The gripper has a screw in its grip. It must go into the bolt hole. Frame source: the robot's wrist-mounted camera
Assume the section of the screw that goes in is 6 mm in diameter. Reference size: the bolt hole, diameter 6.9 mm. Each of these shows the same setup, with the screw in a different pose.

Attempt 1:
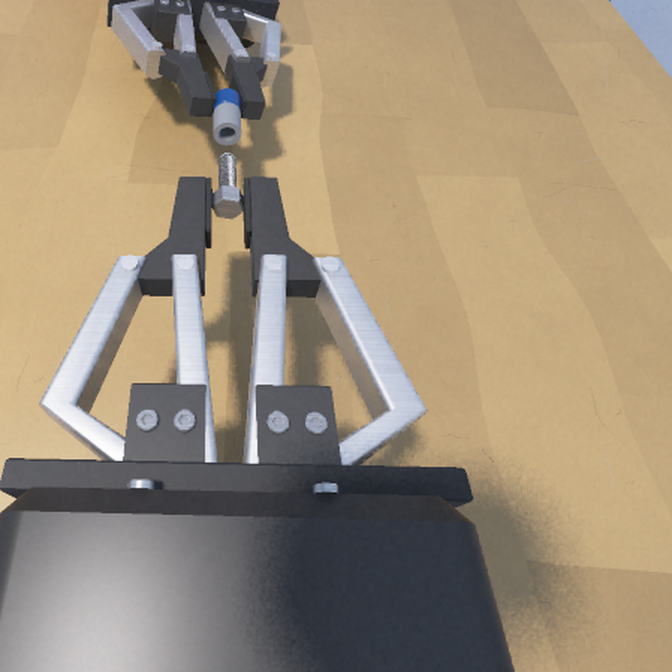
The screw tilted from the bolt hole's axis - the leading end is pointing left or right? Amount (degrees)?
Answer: 0 degrees

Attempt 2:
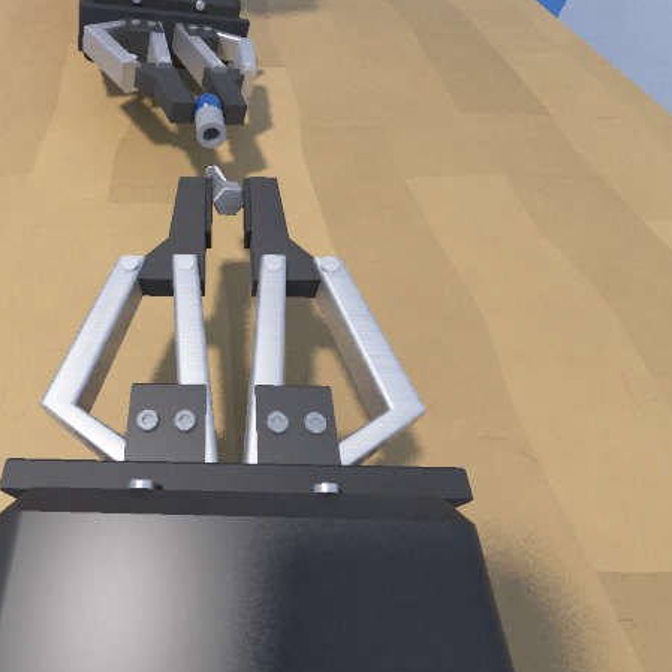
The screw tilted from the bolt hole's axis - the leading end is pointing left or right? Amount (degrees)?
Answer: Left, 10 degrees

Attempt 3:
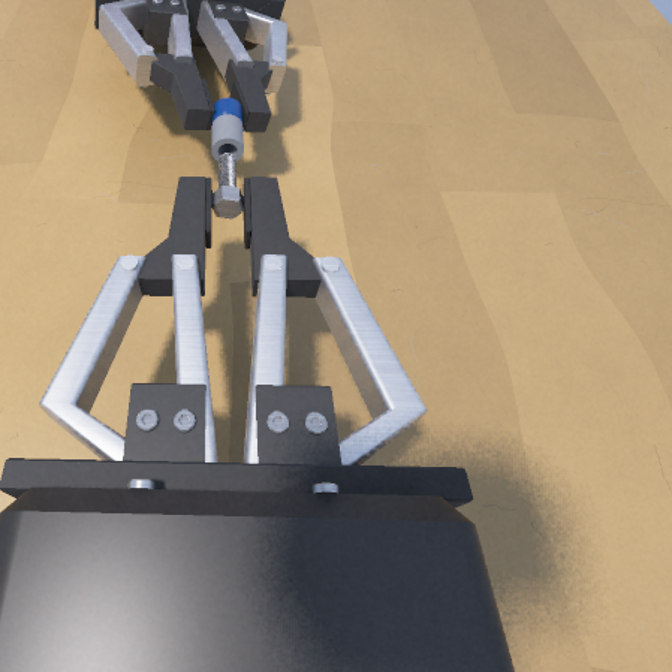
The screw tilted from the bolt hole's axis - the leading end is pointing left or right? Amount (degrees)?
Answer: 0 degrees

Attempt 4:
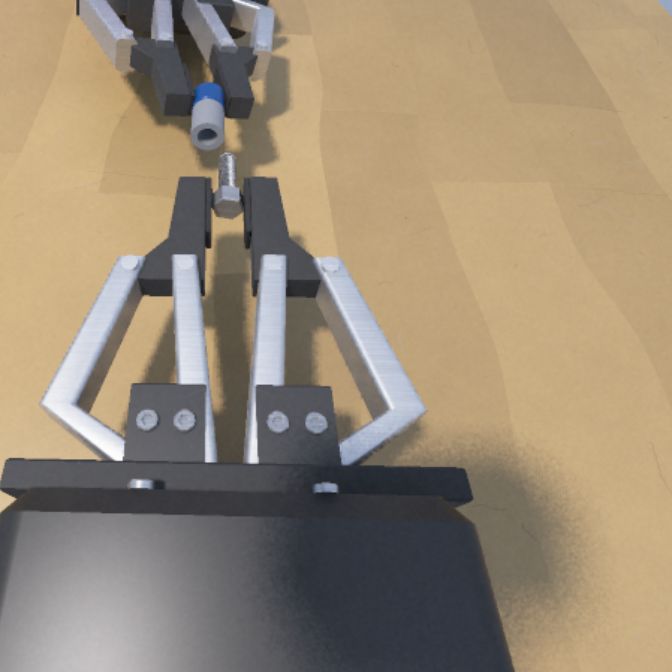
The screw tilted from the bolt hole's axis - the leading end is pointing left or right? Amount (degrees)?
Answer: 0 degrees

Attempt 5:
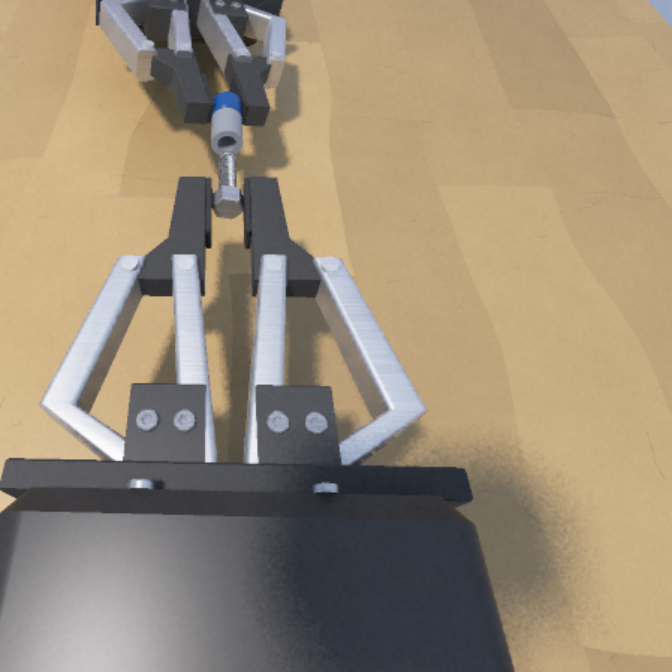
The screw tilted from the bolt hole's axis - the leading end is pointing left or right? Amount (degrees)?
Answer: 0 degrees

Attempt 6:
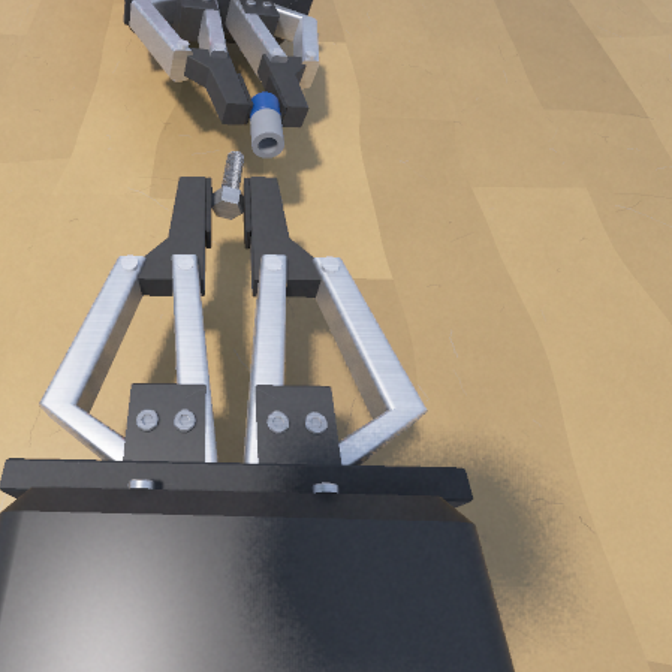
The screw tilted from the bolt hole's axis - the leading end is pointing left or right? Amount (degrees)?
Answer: Right, 8 degrees

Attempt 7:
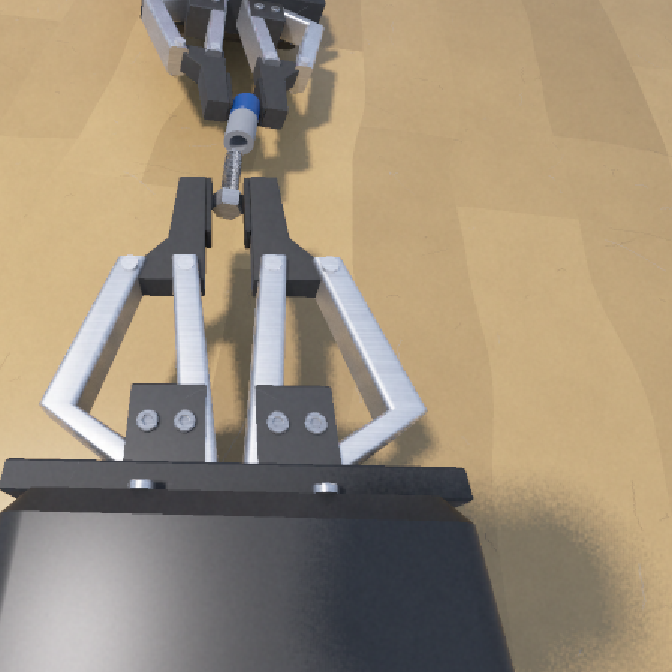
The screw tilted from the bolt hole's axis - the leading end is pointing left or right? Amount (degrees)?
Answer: Left, 3 degrees

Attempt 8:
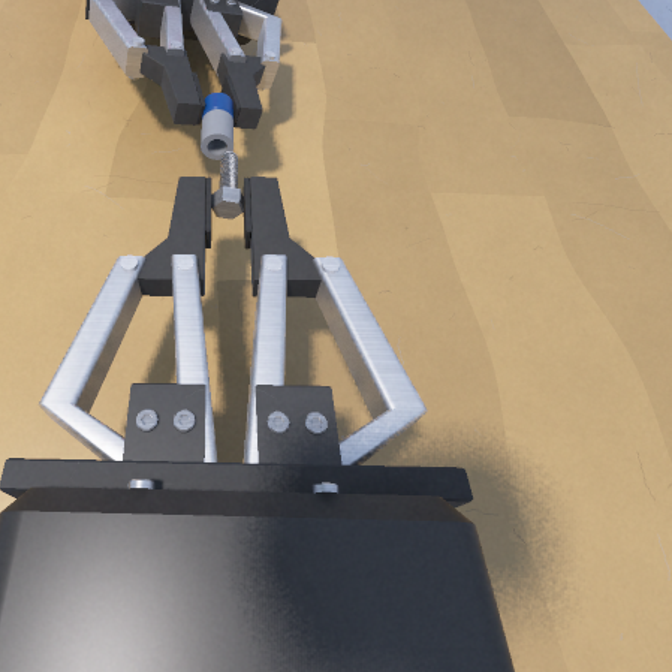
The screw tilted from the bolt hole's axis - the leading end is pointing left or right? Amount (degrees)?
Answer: Right, 1 degree
